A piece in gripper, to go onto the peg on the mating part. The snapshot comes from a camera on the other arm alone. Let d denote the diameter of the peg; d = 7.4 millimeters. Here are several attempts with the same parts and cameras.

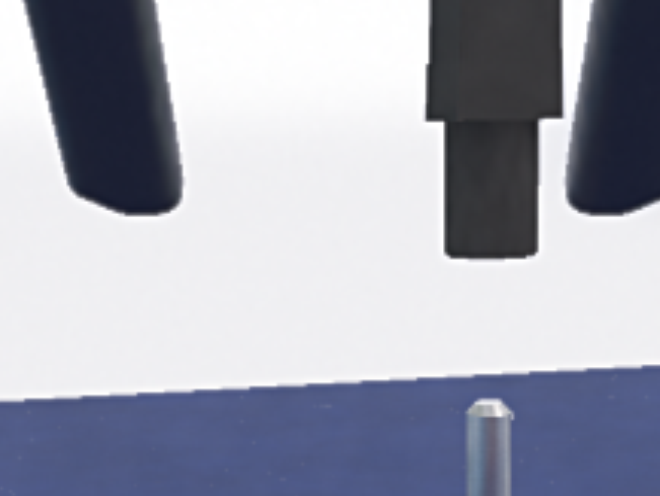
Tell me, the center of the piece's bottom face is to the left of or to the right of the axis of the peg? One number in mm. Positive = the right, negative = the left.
0

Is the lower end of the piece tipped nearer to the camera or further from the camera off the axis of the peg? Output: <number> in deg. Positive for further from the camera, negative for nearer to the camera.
0

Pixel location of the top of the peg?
[489, 402]

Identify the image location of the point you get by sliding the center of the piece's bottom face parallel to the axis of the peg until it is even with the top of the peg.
[489, 402]

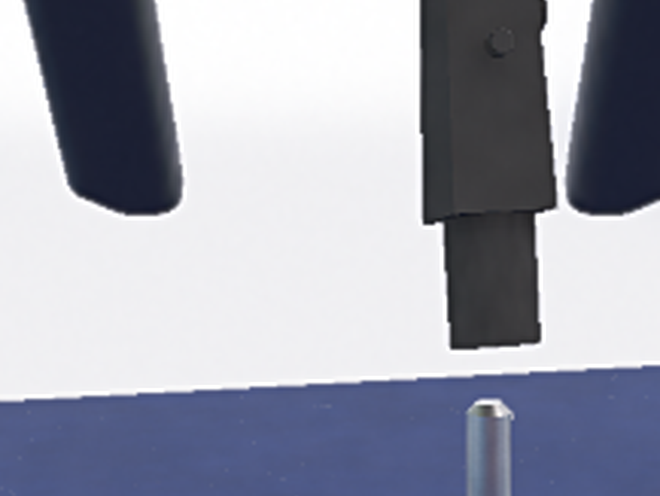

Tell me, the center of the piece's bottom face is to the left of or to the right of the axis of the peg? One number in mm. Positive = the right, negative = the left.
1

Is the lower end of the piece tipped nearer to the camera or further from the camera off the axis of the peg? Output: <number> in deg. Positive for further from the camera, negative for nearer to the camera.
-8

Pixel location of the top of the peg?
[489, 402]

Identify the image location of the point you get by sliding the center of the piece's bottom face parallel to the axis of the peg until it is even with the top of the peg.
[494, 406]

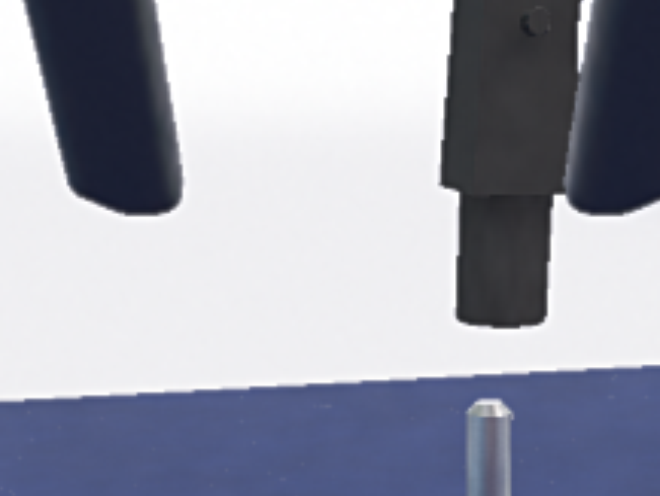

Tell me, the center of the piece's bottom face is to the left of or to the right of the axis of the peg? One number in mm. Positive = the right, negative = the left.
2

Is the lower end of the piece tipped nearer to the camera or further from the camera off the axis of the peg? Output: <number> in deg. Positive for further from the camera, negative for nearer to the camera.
2

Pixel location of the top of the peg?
[489, 402]

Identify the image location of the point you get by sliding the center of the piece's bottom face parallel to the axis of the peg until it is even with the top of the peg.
[499, 402]

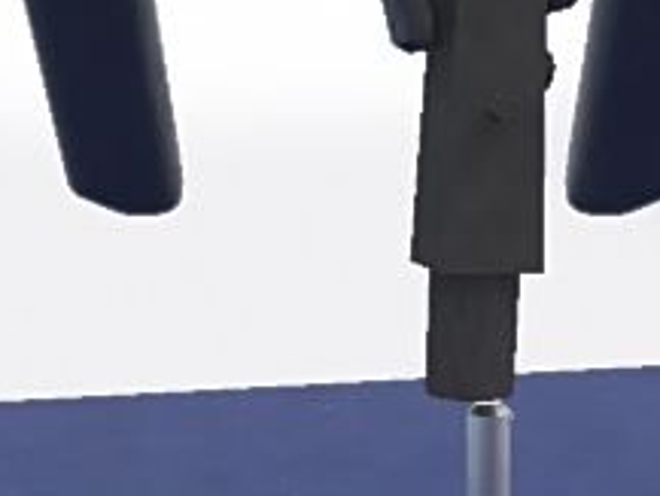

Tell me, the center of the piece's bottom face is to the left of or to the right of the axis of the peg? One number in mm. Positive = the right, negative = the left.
-3

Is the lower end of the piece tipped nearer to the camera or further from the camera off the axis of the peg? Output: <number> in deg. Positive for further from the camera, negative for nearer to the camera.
1

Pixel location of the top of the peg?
[489, 402]

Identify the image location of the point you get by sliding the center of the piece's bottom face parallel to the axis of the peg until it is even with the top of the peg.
[469, 402]

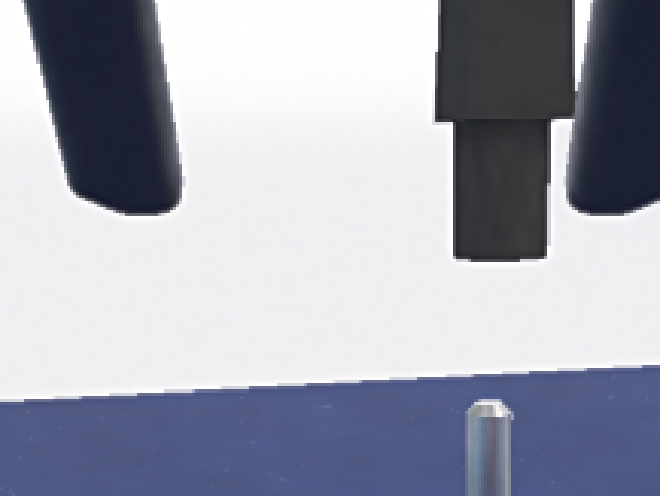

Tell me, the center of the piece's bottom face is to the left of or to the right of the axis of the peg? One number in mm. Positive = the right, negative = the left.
1

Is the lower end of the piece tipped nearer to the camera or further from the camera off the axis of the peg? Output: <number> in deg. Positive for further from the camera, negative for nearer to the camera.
-1

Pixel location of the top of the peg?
[489, 402]

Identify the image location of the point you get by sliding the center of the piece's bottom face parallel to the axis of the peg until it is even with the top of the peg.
[498, 407]

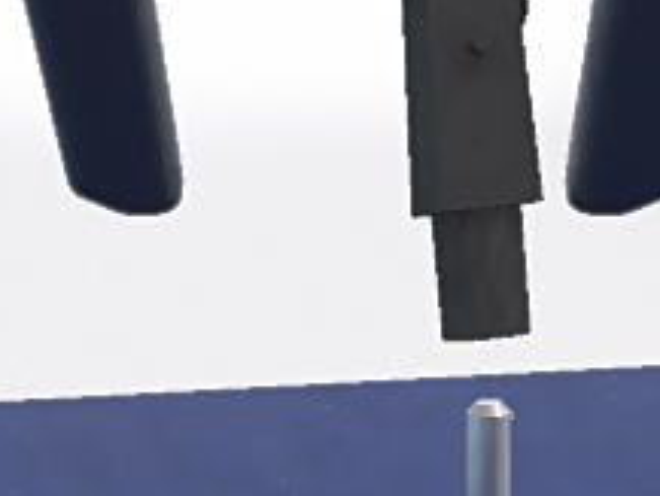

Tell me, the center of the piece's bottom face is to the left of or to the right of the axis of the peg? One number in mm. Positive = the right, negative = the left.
-1

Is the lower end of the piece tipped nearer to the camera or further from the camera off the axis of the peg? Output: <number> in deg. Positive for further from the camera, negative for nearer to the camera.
-5

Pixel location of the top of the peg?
[489, 402]

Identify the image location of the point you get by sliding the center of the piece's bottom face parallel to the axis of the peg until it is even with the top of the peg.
[486, 400]

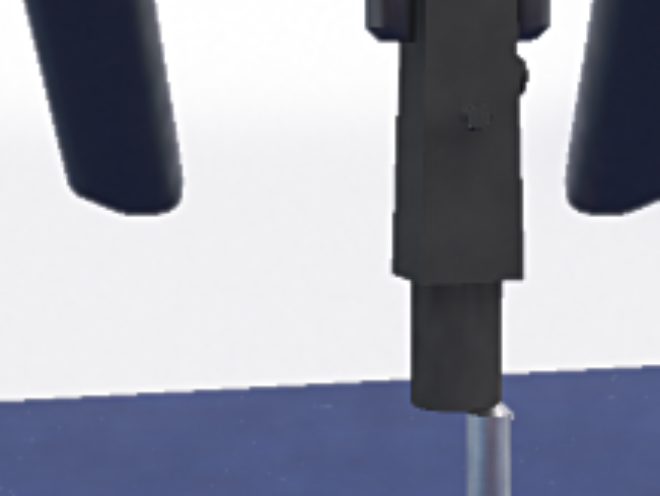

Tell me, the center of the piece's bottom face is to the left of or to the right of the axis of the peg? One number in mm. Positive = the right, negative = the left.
-5

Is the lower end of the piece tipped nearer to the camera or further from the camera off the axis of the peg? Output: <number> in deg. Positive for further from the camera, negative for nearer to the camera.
0

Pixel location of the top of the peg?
[489, 402]

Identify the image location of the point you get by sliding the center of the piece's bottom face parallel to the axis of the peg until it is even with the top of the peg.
[456, 405]

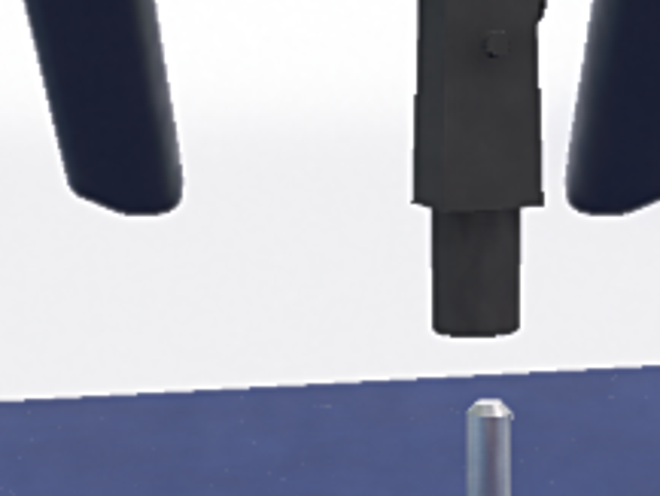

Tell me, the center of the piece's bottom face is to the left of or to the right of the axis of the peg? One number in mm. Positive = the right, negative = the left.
-2

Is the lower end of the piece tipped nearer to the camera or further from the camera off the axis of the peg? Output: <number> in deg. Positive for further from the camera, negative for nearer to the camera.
2

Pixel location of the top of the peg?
[489, 402]

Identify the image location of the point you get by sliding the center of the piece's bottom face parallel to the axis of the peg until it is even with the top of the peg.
[475, 394]
